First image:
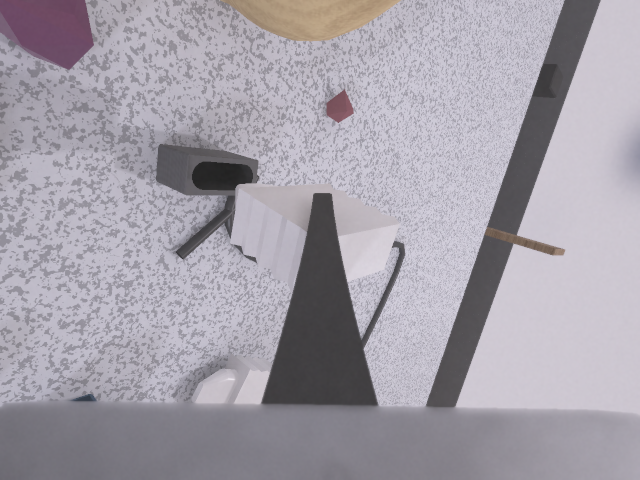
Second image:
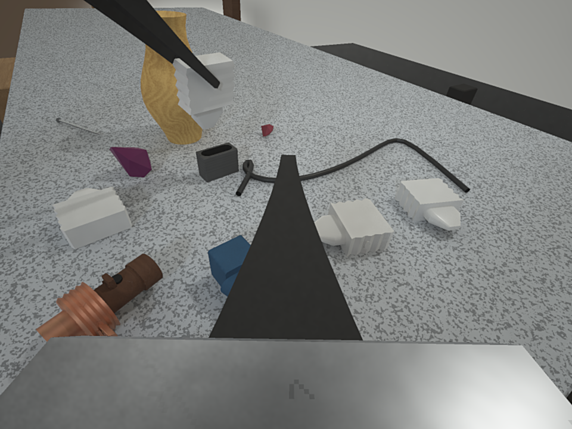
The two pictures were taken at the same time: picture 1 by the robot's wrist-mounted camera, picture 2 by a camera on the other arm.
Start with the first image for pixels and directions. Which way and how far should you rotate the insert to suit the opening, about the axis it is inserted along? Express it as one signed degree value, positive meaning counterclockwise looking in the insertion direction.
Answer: -4°
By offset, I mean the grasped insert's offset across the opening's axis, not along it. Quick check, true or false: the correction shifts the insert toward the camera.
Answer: False
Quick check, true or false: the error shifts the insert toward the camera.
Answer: True
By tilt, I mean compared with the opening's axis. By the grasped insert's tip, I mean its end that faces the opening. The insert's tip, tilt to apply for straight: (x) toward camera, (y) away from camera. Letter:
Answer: y
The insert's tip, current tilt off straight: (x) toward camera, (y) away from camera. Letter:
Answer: x
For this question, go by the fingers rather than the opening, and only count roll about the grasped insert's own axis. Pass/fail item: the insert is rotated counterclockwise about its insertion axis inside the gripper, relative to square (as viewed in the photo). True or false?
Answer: False
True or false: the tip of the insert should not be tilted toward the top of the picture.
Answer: True
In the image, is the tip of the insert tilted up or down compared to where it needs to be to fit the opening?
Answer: up
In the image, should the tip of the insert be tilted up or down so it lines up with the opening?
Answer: down
